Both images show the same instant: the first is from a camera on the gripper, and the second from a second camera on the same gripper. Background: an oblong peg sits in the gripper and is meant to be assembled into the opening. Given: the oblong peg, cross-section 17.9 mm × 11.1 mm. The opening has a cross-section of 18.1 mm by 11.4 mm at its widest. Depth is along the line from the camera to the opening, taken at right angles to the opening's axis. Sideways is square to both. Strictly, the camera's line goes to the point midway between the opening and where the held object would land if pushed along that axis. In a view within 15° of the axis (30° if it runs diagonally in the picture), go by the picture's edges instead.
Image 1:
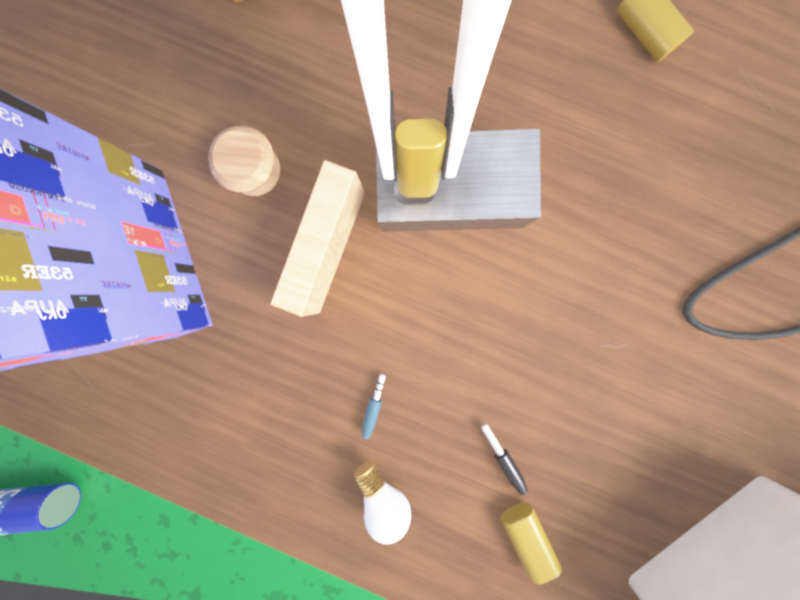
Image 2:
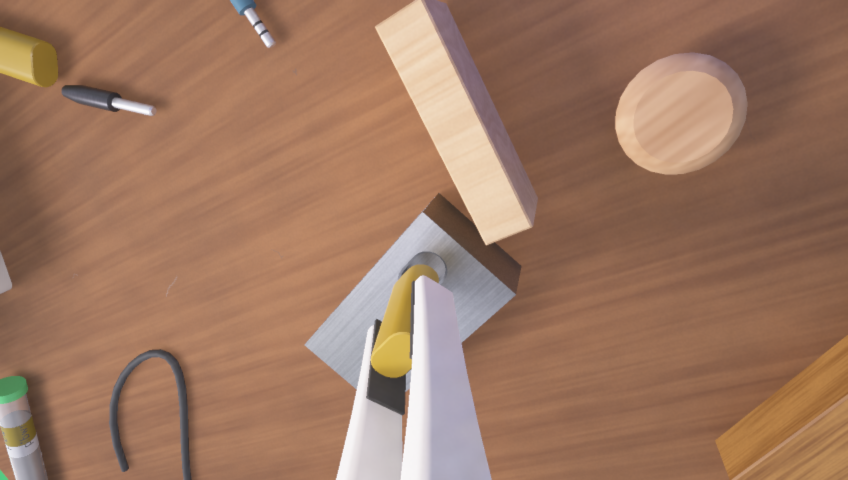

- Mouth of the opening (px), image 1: (414, 190)
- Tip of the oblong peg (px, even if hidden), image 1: (417, 186)
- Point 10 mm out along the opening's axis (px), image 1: (415, 182)
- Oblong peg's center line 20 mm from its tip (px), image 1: (419, 159)
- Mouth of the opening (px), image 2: (422, 275)
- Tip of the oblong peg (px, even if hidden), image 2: (415, 284)
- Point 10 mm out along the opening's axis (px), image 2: (413, 289)
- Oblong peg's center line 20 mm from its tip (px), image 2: (406, 322)
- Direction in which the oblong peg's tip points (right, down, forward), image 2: [0.13, -0.48, 0.87]
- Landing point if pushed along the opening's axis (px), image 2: (420, 277)
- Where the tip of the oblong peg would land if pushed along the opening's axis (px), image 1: (417, 190)

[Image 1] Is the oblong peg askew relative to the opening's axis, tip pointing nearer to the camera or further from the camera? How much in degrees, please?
Nearer, 10°

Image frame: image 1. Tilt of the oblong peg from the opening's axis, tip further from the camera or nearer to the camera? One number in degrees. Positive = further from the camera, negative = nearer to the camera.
-10

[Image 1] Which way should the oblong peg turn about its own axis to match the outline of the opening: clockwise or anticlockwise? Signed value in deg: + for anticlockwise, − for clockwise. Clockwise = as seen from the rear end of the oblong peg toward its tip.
0
